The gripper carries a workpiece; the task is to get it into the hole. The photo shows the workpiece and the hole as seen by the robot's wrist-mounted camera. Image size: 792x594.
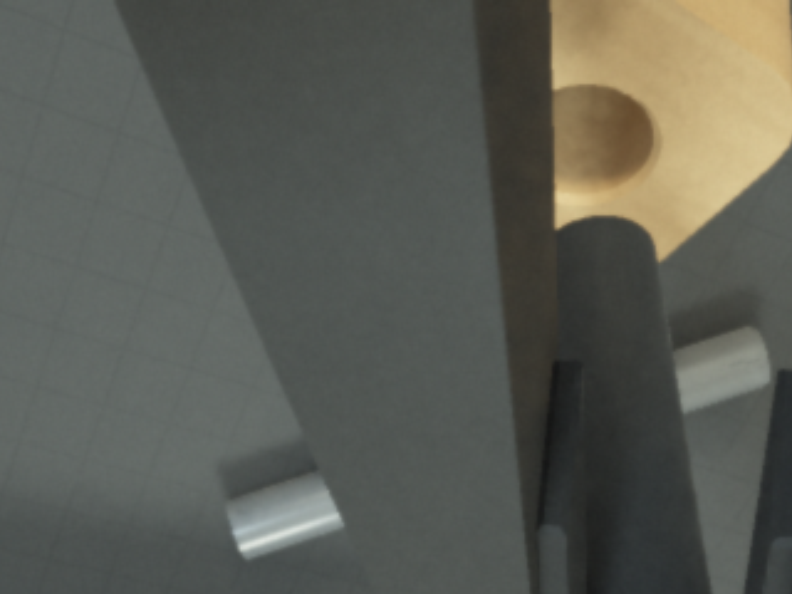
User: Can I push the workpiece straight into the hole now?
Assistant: No. Tilt the workpiece's rear end 5° to the left, pivoting on its leading end. Move the workpiece 7 mm further from the camera. Then slide it straight in.

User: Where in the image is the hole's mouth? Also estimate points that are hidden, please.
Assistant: [583, 147]

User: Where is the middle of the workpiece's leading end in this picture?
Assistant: [594, 261]

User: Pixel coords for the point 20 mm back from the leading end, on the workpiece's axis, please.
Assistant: [620, 441]

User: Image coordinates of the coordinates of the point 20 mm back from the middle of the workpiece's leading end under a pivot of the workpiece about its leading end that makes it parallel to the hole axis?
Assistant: [599, 442]

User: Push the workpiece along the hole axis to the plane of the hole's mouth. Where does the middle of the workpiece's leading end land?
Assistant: [590, 89]
